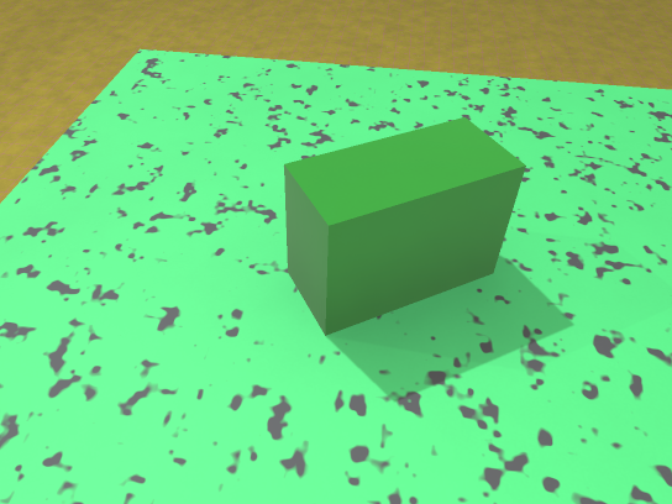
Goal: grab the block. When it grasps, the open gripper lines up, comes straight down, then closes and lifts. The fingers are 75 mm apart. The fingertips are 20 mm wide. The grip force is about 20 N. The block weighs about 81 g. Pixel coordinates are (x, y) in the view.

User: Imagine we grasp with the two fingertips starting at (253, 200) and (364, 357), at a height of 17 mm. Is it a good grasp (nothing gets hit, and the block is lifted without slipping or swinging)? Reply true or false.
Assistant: true
